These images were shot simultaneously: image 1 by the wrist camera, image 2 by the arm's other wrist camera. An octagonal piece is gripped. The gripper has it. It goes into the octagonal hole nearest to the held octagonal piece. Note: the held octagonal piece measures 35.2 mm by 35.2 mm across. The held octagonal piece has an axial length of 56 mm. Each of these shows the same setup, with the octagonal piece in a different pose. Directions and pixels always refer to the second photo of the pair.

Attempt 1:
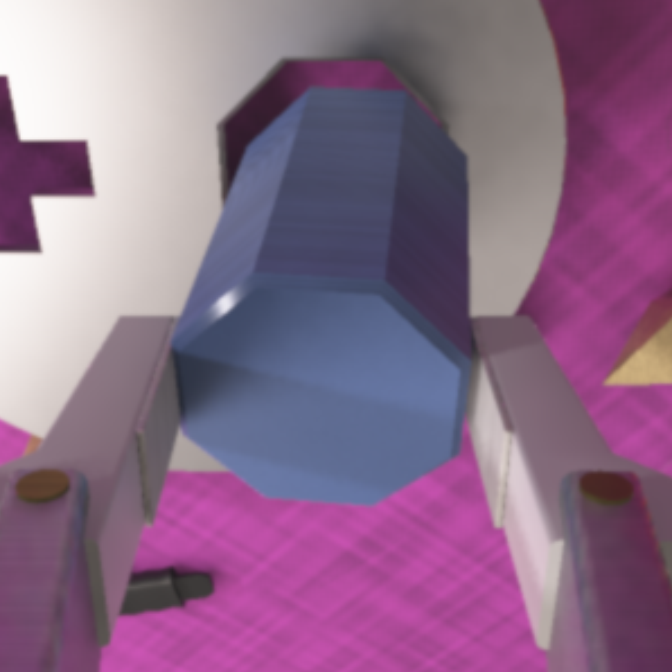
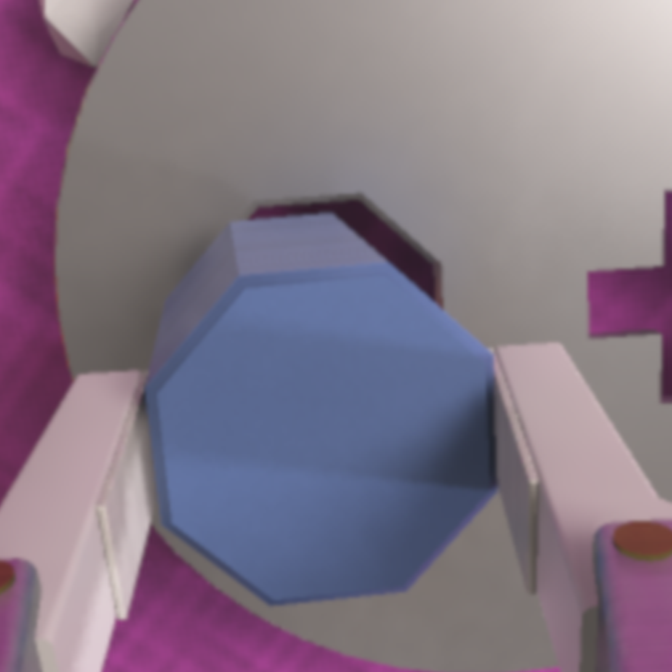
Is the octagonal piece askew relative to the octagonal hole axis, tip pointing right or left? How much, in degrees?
left, 6 degrees
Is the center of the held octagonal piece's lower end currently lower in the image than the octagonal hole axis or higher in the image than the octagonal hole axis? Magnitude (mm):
lower, 0.3 mm
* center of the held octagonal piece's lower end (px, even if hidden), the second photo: [290, 336]
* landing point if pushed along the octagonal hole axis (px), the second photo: [292, 325]
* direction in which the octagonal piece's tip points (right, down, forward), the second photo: [-0.09, -0.26, 0.96]

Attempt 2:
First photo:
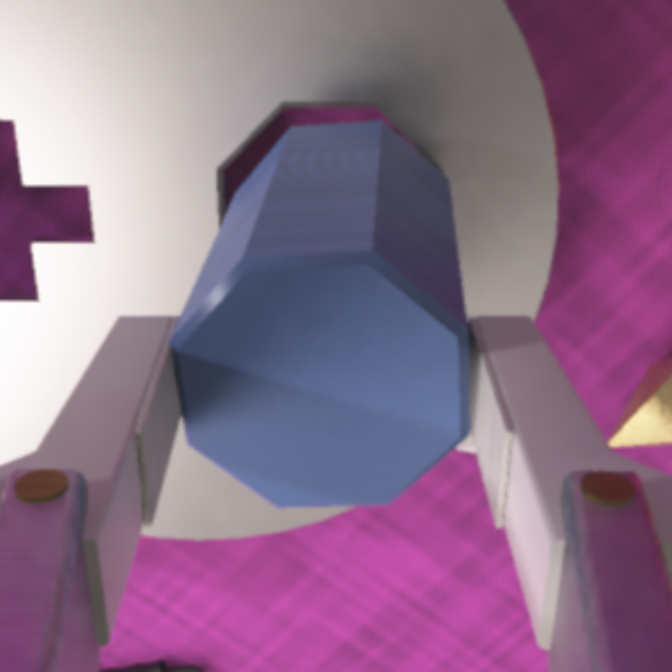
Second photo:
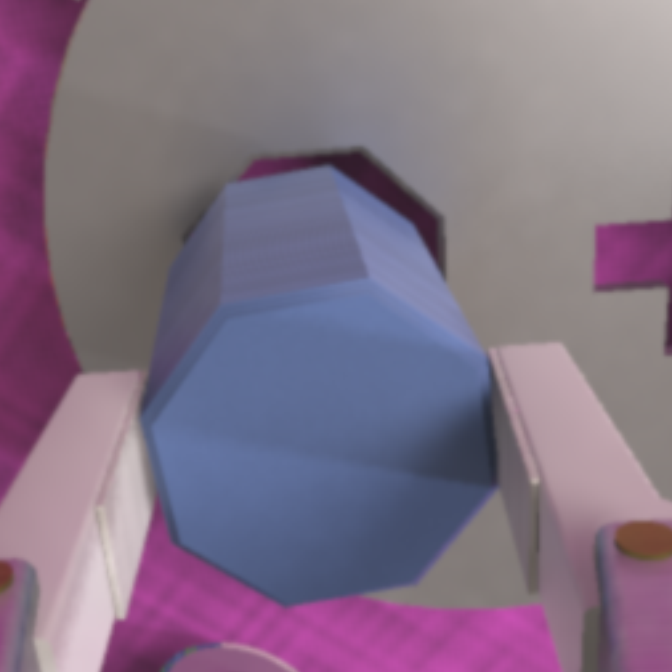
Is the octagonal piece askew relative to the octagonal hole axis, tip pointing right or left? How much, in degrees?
left, 4 degrees
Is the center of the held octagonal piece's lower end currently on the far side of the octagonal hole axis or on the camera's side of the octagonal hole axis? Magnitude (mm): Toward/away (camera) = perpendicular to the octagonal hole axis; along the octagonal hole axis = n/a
far side, 0.2 mm
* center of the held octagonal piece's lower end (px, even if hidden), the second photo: [299, 291]
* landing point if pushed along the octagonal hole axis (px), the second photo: [299, 279]
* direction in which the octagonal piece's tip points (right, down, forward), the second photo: [-0.06, -0.40, 0.91]
